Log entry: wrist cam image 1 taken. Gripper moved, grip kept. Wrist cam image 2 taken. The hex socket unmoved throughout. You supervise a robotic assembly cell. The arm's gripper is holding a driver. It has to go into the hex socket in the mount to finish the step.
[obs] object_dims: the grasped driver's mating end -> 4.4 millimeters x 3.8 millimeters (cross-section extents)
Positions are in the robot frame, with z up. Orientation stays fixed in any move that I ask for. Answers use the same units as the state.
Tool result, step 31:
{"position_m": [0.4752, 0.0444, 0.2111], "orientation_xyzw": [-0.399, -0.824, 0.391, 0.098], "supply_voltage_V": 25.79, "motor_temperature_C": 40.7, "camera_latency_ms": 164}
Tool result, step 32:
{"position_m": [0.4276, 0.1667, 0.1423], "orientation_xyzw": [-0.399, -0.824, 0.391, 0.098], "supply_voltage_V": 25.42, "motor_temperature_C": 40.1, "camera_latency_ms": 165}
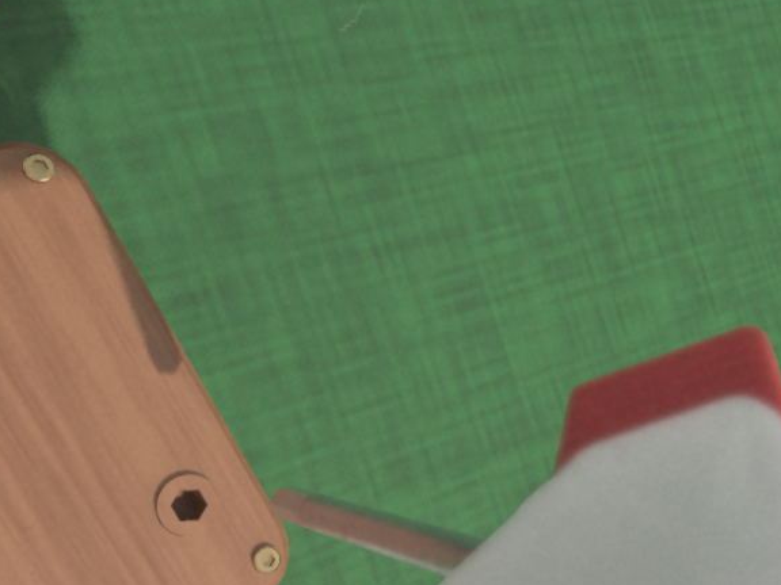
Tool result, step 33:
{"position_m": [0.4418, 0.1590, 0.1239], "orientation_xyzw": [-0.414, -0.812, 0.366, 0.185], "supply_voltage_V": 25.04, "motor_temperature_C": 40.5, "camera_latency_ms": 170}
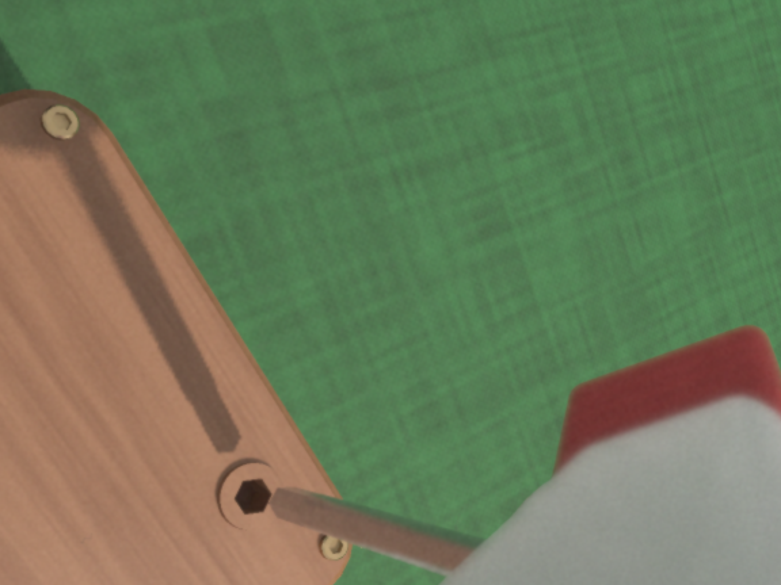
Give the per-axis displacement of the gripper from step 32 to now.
[0.0142, -0.0077, -0.0184]

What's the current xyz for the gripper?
[0.4418, 0.1590, 0.1239]

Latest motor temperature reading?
40.5 C
